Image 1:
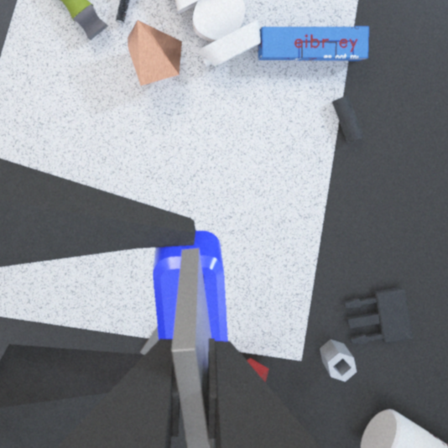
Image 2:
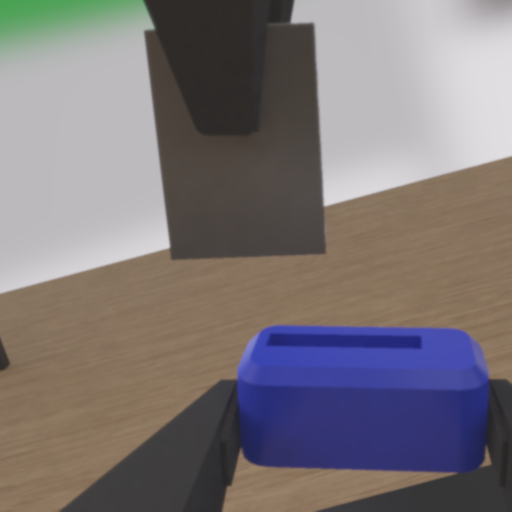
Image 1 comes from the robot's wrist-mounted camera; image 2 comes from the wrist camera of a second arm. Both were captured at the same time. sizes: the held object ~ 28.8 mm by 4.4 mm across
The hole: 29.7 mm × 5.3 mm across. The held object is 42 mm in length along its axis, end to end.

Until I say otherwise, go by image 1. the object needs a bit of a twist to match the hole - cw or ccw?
cw
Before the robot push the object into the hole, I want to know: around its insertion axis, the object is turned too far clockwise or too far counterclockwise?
Too far counterclockwise
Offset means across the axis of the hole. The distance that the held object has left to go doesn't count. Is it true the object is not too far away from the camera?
Yes
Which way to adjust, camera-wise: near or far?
Far.
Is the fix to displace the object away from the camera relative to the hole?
Yes
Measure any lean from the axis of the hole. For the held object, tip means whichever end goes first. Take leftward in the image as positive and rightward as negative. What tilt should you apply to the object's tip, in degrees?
2°
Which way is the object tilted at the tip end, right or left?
Right
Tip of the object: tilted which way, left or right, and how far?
2° to the right
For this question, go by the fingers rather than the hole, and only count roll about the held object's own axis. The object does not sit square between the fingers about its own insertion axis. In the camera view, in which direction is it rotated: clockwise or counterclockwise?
Counterclockwise
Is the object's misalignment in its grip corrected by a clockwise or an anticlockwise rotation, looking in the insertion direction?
Clockwise
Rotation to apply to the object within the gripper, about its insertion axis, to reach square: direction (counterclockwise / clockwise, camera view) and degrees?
clockwise, 8°
